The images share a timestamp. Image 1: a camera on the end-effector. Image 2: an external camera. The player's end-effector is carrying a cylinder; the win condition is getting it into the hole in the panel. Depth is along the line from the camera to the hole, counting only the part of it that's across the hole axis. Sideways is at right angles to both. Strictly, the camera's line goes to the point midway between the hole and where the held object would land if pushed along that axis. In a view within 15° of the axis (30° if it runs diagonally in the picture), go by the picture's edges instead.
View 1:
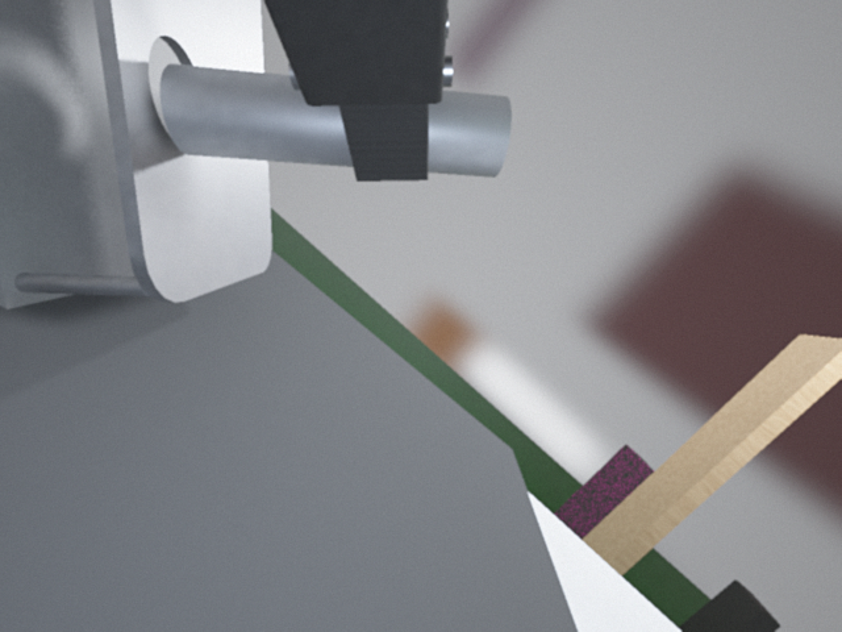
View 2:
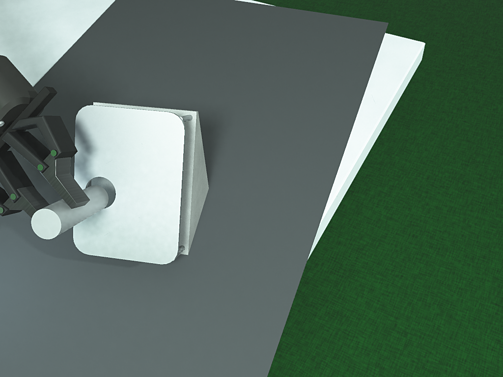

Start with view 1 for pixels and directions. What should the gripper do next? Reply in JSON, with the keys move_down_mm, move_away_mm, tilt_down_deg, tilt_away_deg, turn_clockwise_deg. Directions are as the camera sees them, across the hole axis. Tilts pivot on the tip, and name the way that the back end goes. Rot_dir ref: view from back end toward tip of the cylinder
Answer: {"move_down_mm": -3.5, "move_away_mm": 3.9, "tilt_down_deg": -1, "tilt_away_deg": -2, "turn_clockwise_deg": 0}
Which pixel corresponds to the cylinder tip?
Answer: [183, 111]
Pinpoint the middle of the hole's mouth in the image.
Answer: [181, 97]
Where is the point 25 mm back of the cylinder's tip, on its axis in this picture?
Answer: [280, 120]
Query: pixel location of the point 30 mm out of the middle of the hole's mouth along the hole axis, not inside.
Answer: [293, 104]
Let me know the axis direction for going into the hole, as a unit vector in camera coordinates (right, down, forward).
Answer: [-1.00, -0.03, -0.07]
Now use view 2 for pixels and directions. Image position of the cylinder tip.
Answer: [96, 197]
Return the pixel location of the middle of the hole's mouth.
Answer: [100, 192]
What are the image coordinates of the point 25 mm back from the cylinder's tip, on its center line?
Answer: [83, 204]
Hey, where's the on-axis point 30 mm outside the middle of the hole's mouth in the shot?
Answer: [84, 199]
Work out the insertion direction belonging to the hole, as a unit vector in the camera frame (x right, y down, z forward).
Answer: [0.17, -0.18, 0.97]
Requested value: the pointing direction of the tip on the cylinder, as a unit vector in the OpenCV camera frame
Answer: [0.13, -0.19, 0.97]
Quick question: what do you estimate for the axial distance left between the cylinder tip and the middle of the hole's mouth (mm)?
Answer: 1.7
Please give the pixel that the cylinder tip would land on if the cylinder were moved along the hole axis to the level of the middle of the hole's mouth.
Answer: [96, 197]
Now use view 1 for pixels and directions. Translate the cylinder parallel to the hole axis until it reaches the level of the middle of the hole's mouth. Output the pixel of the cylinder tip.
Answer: [176, 111]
